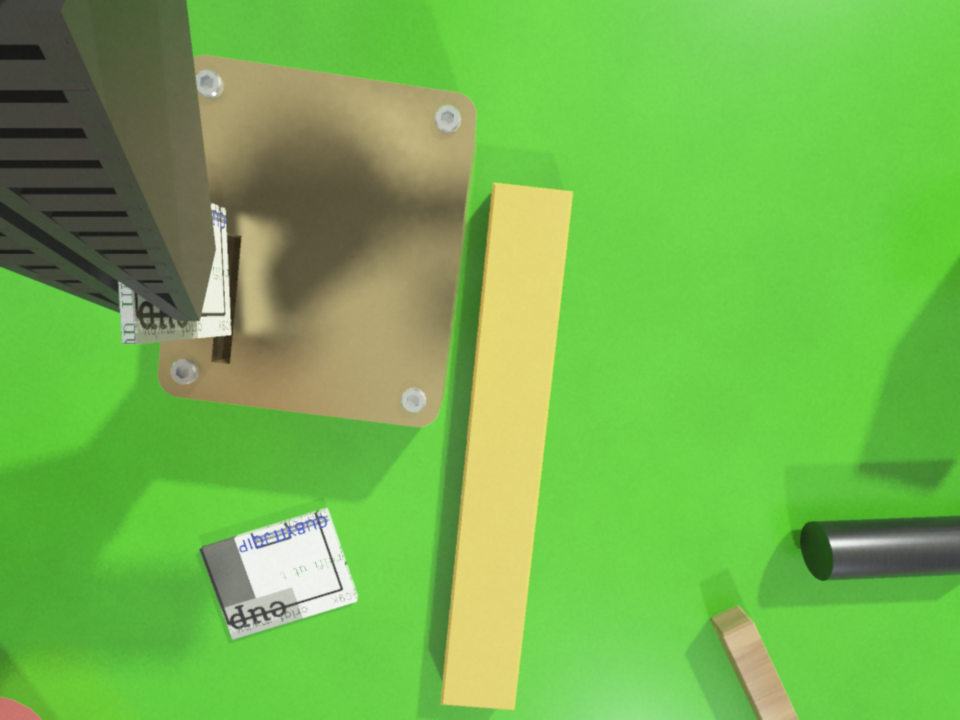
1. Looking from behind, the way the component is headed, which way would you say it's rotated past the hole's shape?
Counterclockwise.

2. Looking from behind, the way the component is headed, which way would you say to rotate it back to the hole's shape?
Clockwise.

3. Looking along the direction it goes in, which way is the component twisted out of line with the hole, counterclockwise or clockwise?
It's twisted 8° counterclockwise out of line.

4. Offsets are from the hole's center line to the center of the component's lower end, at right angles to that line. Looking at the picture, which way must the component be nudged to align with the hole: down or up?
Down

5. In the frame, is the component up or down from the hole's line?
It's up from the line in the frame.

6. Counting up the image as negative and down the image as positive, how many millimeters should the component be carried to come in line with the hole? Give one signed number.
+5 mm
